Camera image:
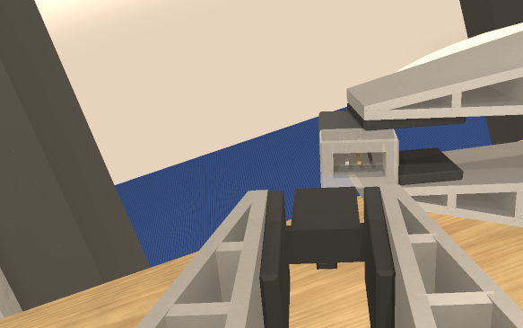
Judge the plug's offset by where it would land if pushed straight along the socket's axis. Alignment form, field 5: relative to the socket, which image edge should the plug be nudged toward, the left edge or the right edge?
Right edge

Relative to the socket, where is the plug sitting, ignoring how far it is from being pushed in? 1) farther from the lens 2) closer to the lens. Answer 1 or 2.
2

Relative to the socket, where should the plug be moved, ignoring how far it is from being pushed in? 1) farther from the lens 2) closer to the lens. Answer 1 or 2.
1

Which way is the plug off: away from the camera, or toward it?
toward
